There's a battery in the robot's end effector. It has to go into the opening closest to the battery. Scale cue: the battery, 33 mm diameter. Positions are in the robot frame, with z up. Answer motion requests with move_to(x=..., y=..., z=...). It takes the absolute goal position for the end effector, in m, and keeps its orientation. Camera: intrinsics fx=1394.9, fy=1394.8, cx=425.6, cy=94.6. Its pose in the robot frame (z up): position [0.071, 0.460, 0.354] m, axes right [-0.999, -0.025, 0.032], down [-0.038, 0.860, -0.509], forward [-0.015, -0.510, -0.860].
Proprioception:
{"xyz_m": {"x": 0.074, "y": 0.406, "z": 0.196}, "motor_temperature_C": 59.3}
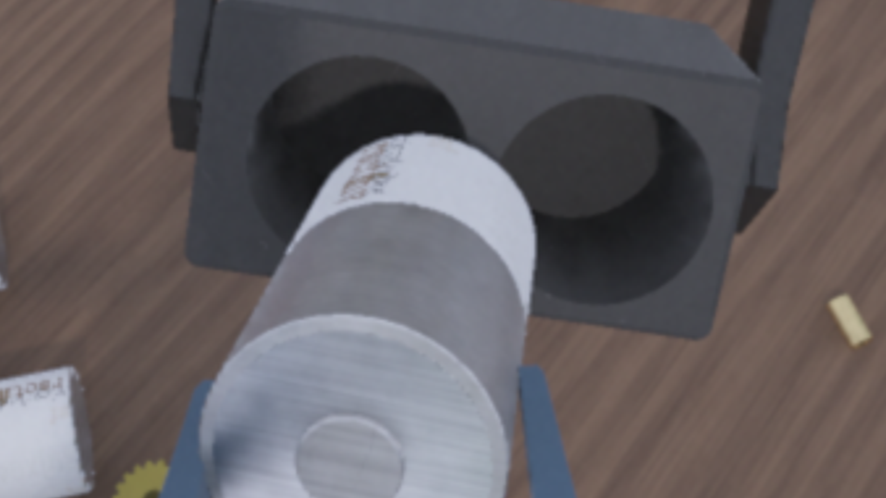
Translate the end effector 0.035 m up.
move_to(x=0.074, y=0.406, z=0.231)
